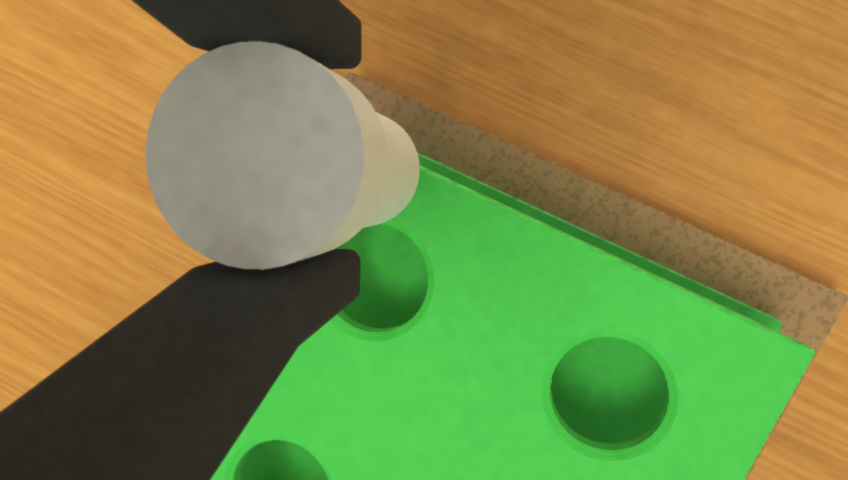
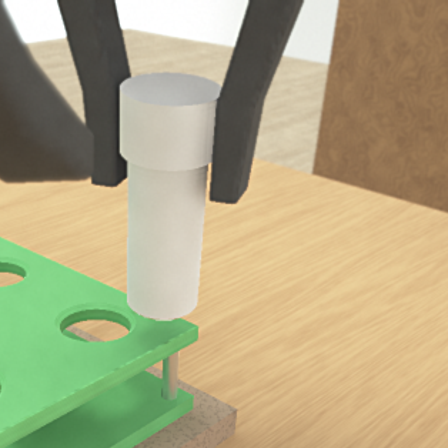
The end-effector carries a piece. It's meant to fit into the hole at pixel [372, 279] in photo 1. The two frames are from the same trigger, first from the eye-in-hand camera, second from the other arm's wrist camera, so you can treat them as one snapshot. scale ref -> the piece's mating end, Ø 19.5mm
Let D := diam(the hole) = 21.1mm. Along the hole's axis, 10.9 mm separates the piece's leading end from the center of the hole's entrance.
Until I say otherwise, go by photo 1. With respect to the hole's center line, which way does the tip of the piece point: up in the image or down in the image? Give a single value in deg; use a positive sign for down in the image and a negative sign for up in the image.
0
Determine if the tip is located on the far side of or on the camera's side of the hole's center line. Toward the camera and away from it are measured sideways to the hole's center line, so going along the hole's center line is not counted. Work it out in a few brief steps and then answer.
Photo 1: tip at (364, 169), hole at (372, 279)
Photo 2: tip at (161, 302), hole at (95, 321)
Let g be the gap along the axis, d the offset away from photo 1's camera, and s the offset downward in photo 1
s ≈ -19.5 mm
In photo 1 it looks -7.5 mm out along the axis: 0.31 g + 0.93 d + 0.2 s = -7.5
In photo 2 it looks 4.9 mm out along the axis: 0.88 g + 0.47 d + 0.06 s = 4.9
Solving: g = 10.9 mm, d = -7.5 mm
Answer: camera's side
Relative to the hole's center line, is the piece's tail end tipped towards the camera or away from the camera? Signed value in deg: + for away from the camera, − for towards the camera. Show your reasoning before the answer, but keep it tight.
If it were straight, the piece would be seen about 17° from end-on
It's seen about 12° from end-on
Its tail end leans 17 - 12 = 5° towards the camera, so its tip points away from the camera
Answer: -5
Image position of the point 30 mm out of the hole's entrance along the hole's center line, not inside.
(318, 306)
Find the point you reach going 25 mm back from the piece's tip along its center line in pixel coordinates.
(329, 165)
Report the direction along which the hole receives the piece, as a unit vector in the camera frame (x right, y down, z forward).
[0.22, -0.10, 0.97]
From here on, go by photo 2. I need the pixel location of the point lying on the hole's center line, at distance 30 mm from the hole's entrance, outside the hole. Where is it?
(93, 223)
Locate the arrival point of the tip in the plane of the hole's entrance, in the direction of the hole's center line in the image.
(160, 337)
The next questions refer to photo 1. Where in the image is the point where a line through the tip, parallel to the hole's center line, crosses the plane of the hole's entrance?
(381, 169)
